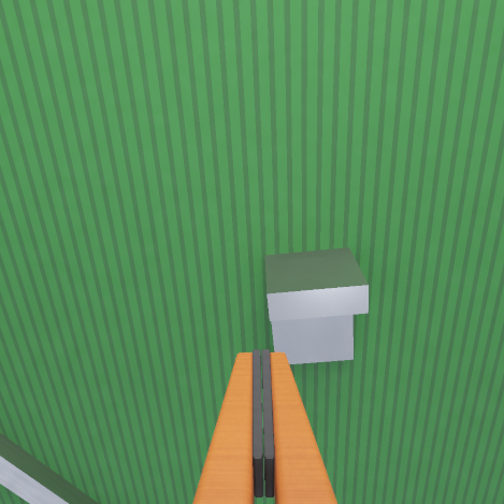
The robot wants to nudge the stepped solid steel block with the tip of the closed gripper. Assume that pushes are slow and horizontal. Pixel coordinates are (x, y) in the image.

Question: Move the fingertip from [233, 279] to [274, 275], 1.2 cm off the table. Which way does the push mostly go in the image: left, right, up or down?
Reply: right

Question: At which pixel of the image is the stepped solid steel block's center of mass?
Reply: [311, 299]

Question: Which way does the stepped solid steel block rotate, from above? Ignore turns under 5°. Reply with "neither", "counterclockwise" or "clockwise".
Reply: clockwise
